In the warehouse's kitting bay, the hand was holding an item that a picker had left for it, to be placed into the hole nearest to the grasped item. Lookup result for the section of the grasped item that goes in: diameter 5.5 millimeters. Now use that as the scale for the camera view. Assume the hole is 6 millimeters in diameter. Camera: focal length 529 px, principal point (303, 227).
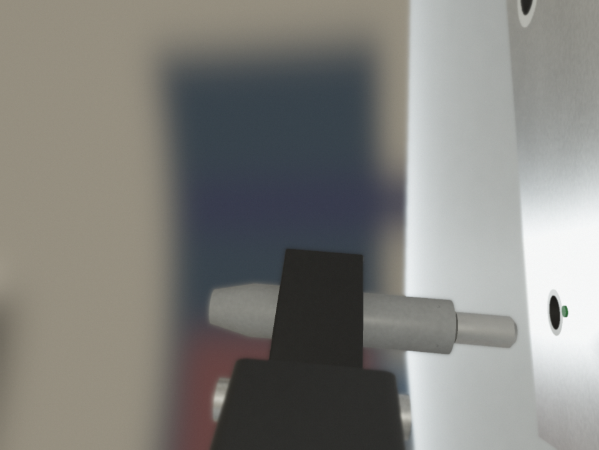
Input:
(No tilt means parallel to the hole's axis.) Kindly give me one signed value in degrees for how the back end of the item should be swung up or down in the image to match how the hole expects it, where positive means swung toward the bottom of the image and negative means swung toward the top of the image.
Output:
+5°
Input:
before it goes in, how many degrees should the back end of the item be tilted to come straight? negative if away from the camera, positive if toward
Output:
-6°
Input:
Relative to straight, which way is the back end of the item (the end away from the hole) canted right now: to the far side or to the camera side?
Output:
Camera side
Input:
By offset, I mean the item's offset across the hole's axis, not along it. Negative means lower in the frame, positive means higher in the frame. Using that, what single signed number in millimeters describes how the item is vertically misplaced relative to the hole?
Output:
-3.5 mm
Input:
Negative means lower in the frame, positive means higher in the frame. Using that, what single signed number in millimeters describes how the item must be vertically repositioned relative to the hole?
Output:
+3.5 mm
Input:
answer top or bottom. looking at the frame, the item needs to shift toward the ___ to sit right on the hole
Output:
top
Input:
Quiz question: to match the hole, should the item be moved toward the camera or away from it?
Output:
Away from it
